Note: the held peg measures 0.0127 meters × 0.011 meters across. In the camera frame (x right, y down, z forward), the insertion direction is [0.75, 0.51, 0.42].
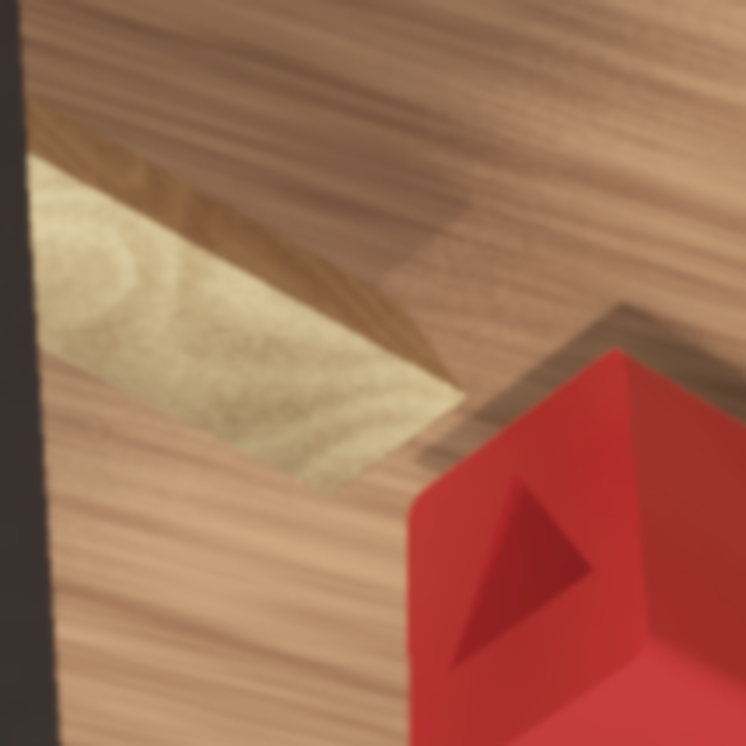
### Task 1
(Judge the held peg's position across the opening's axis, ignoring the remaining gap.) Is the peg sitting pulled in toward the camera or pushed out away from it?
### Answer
Pulled in toward the camera, 1.4 mm.

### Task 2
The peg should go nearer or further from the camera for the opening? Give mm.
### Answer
Further, 1.4 mm.

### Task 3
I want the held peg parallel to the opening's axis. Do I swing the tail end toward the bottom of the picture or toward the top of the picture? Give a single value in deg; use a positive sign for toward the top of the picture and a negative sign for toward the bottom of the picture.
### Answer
0.6

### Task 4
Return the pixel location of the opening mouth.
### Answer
(518, 570)

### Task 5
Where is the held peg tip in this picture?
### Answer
(406, 401)

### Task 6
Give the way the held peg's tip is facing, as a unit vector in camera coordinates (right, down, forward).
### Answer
[0.76, 0.50, 0.42]

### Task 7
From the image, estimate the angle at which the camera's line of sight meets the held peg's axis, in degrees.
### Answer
60.3

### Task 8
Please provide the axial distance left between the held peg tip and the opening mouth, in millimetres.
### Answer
13.5

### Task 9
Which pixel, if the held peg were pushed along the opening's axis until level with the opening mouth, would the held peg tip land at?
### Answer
(571, 494)

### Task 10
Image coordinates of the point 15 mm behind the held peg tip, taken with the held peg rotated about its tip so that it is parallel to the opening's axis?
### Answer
(208, 291)
